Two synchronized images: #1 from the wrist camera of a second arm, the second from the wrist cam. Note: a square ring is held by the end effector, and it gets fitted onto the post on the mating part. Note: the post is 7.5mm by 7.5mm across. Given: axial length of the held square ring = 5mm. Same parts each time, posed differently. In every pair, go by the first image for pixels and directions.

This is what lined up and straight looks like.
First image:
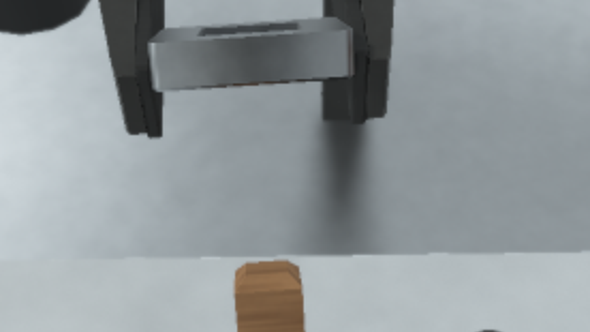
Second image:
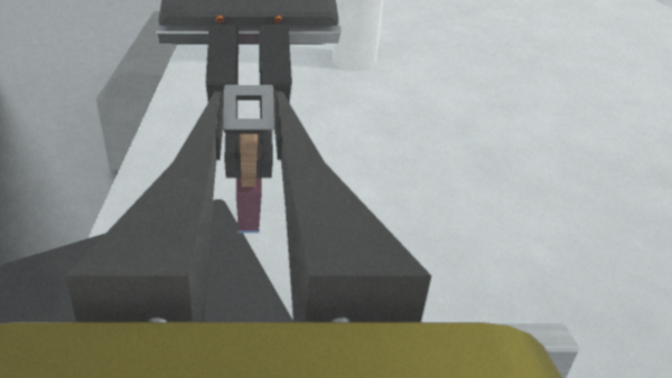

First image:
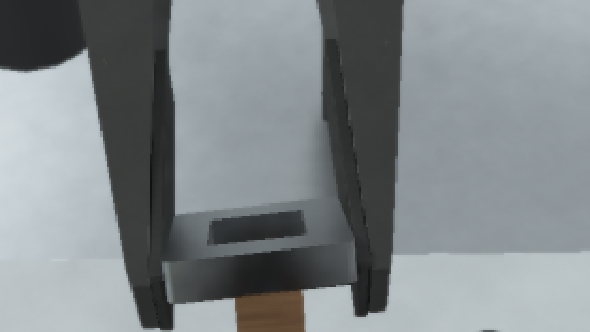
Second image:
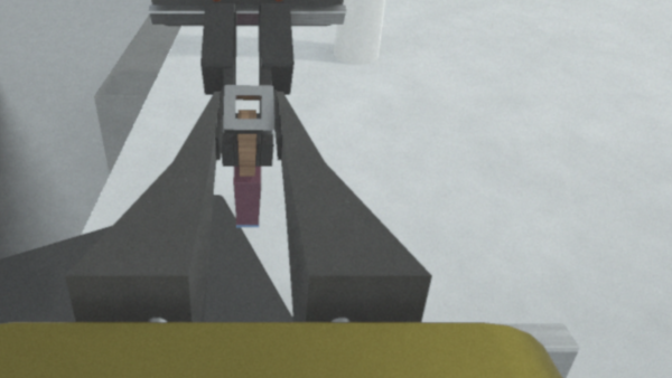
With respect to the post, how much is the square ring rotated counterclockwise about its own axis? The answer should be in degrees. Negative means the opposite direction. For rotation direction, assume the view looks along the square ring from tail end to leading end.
0
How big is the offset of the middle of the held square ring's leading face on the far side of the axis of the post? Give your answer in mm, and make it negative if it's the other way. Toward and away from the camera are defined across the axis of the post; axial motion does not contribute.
-1.6
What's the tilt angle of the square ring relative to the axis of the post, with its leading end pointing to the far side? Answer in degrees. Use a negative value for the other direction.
-1
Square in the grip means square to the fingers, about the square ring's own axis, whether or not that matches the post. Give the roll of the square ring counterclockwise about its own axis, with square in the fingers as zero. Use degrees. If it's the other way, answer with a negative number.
0
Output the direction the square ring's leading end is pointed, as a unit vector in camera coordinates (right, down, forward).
[0.11, 0.94, 0.32]
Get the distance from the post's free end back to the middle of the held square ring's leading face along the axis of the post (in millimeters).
0.7
